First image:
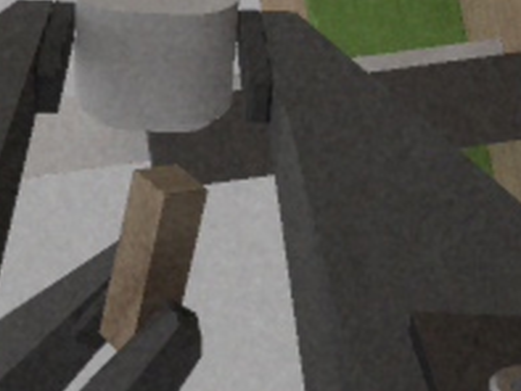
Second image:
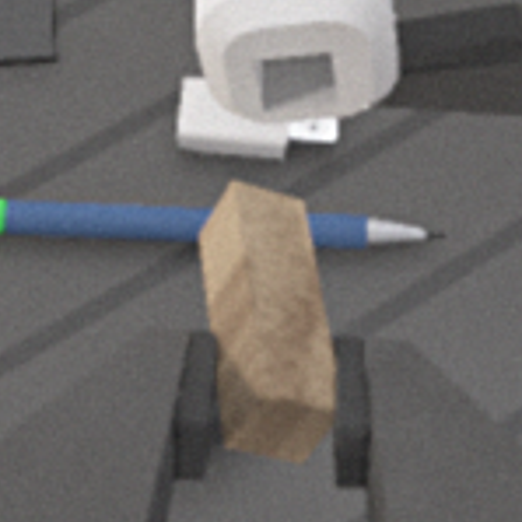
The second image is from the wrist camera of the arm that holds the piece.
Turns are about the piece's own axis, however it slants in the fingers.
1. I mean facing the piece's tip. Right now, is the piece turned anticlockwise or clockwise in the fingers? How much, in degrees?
Anticlockwise, 25°
